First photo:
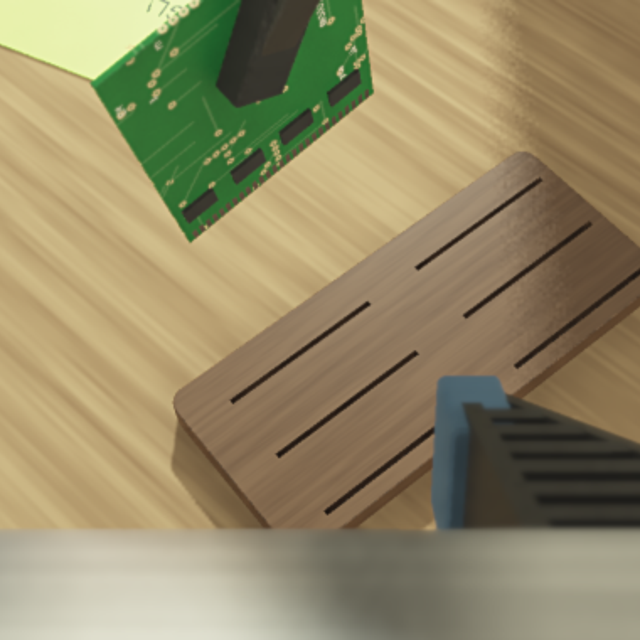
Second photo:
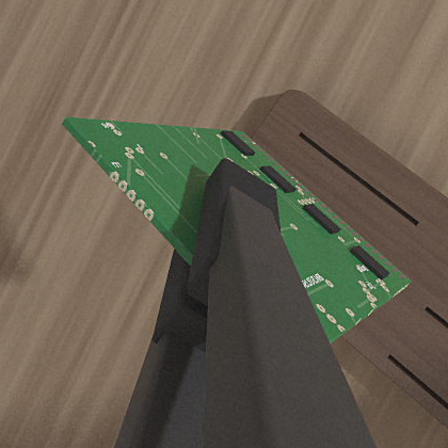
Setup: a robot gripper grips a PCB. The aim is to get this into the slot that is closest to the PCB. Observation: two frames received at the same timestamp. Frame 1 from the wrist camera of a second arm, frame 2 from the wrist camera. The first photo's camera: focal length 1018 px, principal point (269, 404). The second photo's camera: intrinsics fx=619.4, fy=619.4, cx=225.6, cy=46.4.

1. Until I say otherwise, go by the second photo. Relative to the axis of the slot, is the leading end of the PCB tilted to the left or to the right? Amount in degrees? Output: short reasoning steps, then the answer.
Leading end at (318, 202)
50 mm back along its center line: (219, 218)
If it were straight, that would be at (273, 239)
The difference has a component of 55.2 px to the left
At about 5.35 px/mm, that's 55.2 / 5.35 = 10.3 mm
Its rear end leans asin(10.3 / 50) = 12° that way, so its leading end points to the right
Final answer: right, 12°
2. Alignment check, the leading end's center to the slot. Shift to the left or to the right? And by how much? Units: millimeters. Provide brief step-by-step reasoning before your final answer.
Leading end at (318, 202), slot at (356, 177)
Gap along the axis ≈ 94.0 mm
Pushed straight in, it lands at (355, 170)
Its miss has a component of 0.6 px to the left
Scale that way ≈ 2.56 px/mm
Offset = 0.6 / 2.56 = 0.2 mm
Final answer: right, 0.2 mm
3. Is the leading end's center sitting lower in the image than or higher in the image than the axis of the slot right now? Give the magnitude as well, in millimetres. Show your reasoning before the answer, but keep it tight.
Leading end at (318, 202), slot at (356, 177)
Gap along the axis ≈ 94.0 mm
Pushed straight in, it lands at (355, 170)
Its miss has a component of 6.5 px toward the top of the picture
Scale that way ≈ 2.56 px/mm
Offset = 6.5 / 2.56 = 2.5 mm
Final answer: higher, 2.5 mm
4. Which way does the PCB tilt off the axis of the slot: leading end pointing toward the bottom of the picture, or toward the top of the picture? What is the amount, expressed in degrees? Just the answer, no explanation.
down, 3°
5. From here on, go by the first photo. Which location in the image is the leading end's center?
(280, 166)
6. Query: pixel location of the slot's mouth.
(301, 351)
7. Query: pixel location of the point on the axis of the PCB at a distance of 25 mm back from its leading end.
(262, 112)
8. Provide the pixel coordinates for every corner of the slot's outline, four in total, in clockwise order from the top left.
(230, 399), (366, 301), (370, 305), (234, 403)
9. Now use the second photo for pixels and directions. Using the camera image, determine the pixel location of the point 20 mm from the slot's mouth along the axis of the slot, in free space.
(351, 182)
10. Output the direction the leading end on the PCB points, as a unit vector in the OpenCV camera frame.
[0.49, 0.15, 0.86]
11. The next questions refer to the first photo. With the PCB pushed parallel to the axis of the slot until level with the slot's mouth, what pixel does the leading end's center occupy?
(293, 350)
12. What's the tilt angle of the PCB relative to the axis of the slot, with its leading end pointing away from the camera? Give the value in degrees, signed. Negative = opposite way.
10
